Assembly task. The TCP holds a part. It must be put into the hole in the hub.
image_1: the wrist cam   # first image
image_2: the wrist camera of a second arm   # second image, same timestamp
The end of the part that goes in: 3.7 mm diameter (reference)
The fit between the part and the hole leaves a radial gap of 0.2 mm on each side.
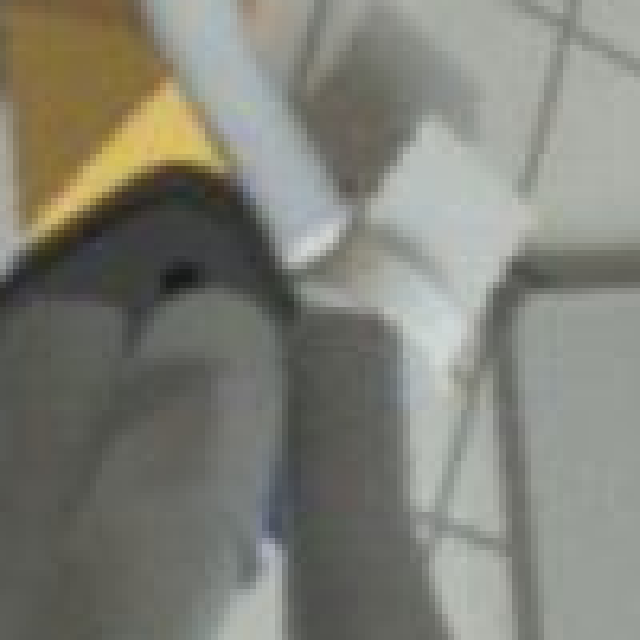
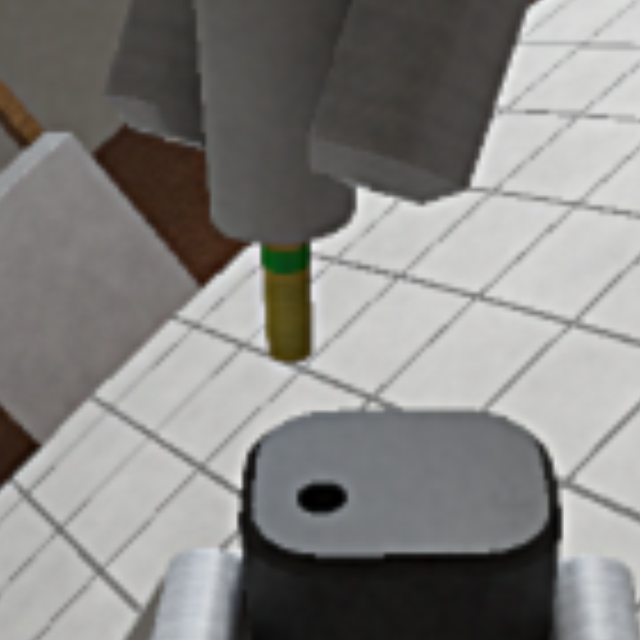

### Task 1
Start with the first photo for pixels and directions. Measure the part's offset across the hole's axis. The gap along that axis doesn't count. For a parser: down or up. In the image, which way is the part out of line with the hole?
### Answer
down
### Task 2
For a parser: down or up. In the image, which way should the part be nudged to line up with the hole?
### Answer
up
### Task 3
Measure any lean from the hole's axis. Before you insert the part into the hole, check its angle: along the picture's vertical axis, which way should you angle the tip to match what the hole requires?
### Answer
Up
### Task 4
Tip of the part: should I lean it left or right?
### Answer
Left.
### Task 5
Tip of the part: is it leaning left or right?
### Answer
Right.
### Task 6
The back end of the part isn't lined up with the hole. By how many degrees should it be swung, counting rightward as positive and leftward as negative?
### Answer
+2°
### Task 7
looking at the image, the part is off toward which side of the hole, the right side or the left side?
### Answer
the right side
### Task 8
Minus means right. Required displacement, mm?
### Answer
3.3 mm
